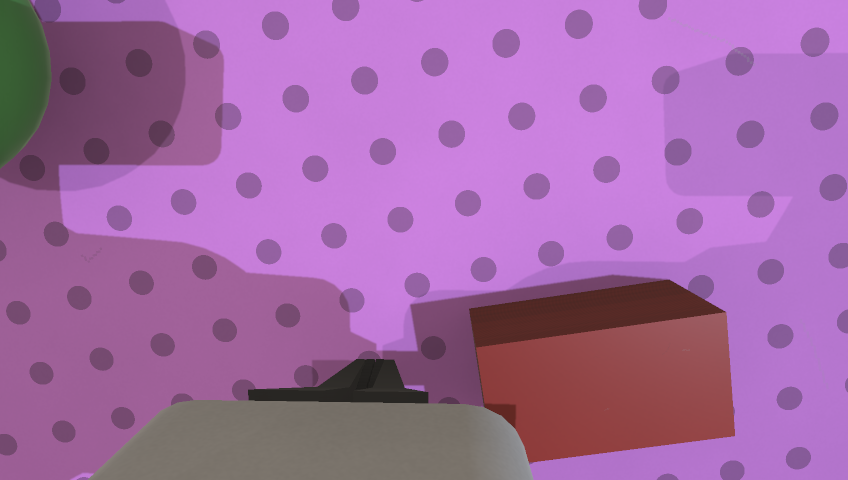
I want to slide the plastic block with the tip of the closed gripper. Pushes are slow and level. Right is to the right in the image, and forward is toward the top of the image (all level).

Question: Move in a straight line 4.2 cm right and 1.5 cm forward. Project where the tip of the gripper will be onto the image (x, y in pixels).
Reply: (532, 338)

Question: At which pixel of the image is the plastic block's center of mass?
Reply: (588, 365)

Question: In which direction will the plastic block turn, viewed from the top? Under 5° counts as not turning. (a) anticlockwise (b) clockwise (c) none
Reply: b
